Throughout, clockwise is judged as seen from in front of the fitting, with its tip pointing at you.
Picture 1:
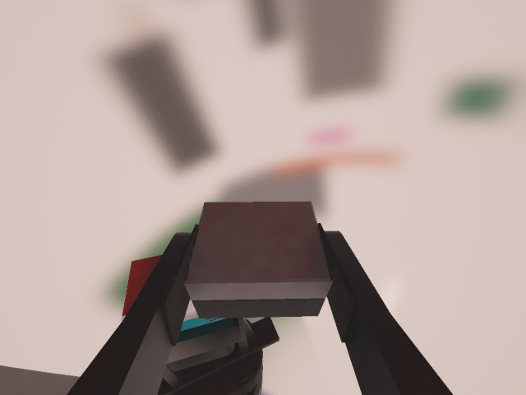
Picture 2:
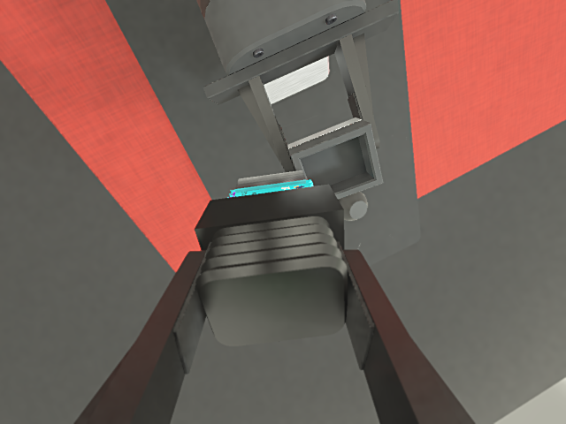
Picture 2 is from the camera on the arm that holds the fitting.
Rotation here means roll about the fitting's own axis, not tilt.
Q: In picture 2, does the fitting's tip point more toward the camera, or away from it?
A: away
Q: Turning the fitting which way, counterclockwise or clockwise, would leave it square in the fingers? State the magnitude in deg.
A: counterclockwise, 8.0°
